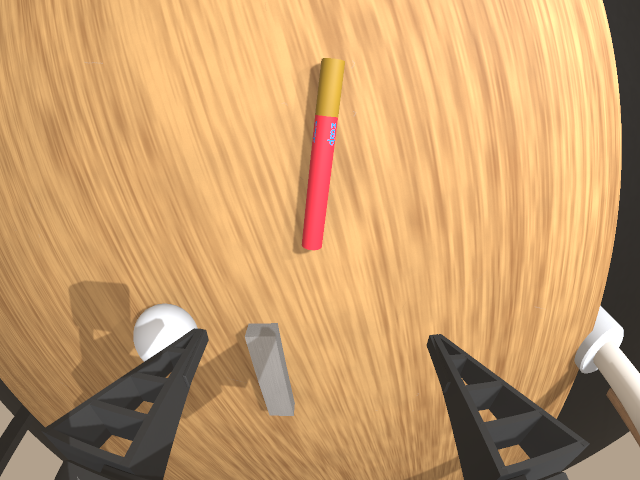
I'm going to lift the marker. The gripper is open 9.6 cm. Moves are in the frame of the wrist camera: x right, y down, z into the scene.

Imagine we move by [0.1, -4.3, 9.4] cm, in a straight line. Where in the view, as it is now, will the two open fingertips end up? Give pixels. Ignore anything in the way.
[252, 237] and [387, 240]

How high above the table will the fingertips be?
3.0 cm

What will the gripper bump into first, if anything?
Nothing

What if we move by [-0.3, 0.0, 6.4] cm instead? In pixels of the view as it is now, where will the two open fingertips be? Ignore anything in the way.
[237, 305] and [389, 309]

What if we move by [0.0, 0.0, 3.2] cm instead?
[228, 317] and [408, 321]

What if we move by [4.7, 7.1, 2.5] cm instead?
[317, 440] and [474, 427]

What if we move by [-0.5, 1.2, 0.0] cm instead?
[200, 359] and [415, 366]

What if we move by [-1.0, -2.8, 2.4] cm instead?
[203, 266] and [395, 272]

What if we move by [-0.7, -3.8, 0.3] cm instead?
[192, 247] and [415, 252]

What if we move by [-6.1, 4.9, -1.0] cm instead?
[106, 416] and [289, 450]

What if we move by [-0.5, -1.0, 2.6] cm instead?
[215, 300] and [403, 306]
